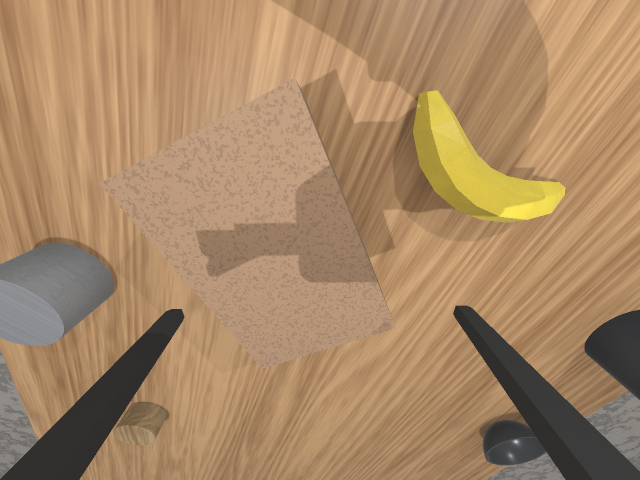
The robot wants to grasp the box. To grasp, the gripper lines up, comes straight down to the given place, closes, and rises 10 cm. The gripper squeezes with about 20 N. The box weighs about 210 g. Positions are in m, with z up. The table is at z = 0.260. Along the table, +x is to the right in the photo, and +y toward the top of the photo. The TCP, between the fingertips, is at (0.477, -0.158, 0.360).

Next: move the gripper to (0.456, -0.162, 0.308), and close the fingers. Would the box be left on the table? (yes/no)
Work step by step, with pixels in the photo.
Open fingertips: (195, 253) and (372, 251)
Their height above the table: 0.048 m
Way in: clear.
The fingers overlap it by 0.029 m from their tips.
Width at the pads: 0.095 m
Once gripped, the pads press on it about 25° from head-on.
Weight: about 210 g
Center of mass: (283, 233), 0.008 m horizontally from the middle of where it's gripped
The pads can hold that.
Answer: no
